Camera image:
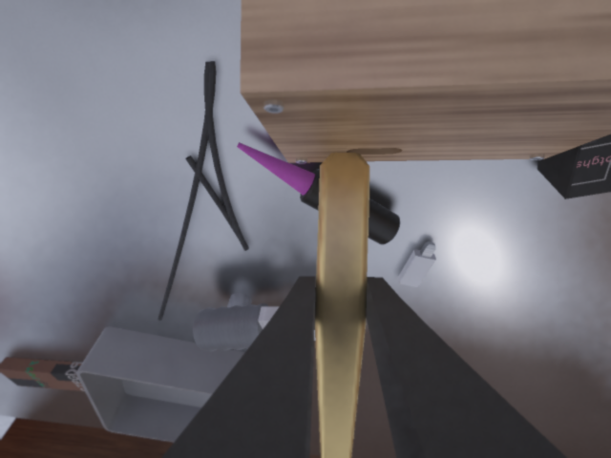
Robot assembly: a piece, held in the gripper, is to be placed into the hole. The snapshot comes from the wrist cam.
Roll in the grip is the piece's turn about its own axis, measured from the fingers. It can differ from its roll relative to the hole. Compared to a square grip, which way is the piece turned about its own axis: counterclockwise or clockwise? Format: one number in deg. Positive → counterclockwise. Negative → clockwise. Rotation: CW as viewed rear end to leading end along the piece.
0
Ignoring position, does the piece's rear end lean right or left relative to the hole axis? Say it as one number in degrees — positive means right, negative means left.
-1
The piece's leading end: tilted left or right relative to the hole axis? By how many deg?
Right, 1°
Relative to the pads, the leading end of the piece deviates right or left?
Right
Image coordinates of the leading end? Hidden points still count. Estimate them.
[345, 154]
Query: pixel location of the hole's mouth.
[373, 151]
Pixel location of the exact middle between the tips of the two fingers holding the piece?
[340, 290]
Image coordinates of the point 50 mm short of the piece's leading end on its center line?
[340, 310]
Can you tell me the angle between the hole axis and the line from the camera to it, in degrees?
75°
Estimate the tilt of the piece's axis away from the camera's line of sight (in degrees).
74°
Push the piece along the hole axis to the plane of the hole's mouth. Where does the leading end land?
[345, 151]
